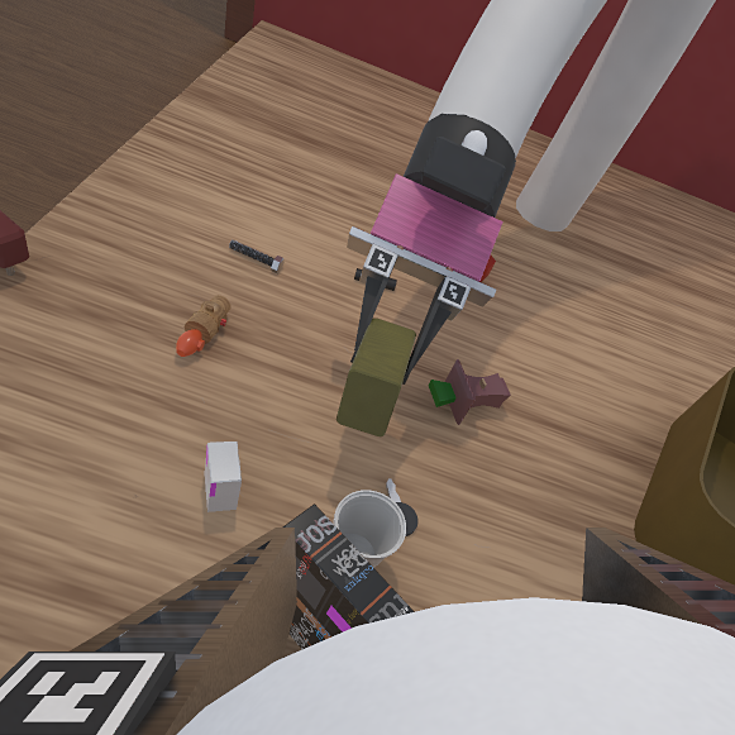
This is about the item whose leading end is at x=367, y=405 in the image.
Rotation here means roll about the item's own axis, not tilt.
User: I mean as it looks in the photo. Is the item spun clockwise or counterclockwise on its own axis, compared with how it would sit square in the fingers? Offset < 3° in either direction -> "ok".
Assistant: counterclockwise
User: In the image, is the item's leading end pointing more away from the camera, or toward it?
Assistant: toward
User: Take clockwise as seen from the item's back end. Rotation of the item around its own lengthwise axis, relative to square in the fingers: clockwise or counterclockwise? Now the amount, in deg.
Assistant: clockwise, 6°
